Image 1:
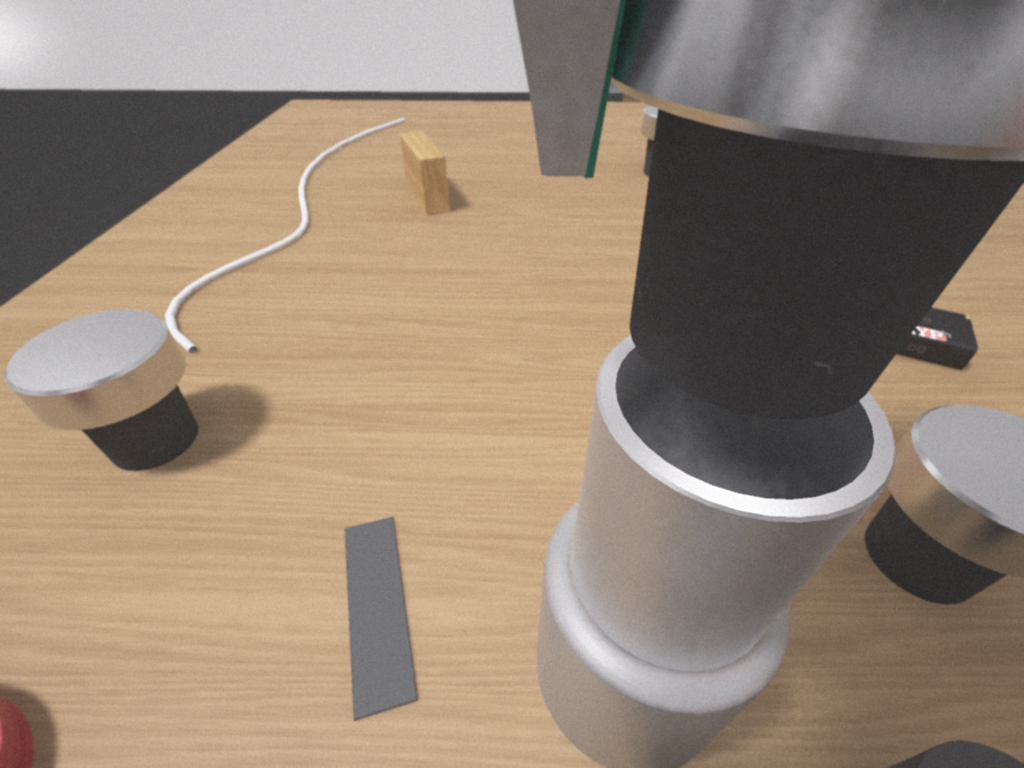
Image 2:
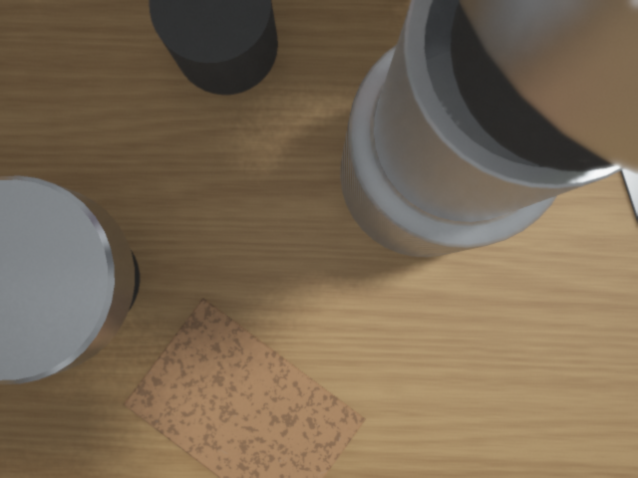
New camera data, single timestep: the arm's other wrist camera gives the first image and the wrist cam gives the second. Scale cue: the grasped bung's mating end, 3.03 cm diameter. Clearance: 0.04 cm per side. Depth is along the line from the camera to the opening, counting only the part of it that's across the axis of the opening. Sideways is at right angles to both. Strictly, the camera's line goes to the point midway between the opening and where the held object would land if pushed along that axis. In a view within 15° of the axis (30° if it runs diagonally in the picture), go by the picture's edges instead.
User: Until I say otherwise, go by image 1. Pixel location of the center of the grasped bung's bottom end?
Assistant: (745, 336)
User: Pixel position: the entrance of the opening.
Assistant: (737, 398)
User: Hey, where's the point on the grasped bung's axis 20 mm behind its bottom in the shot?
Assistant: (809, 171)
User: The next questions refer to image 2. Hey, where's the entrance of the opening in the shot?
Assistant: (549, 44)
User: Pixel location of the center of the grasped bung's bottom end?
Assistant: (576, 47)
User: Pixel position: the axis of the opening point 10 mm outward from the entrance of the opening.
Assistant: (583, 9)
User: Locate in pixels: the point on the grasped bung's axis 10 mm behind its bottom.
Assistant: (619, 8)
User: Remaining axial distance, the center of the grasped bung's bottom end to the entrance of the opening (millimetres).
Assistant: 7.4 mm
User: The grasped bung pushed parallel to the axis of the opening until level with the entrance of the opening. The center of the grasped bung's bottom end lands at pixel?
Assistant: (551, 70)
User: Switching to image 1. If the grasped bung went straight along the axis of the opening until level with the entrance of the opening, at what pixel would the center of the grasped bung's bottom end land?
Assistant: (727, 381)
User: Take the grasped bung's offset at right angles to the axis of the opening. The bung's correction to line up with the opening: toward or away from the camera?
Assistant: Toward
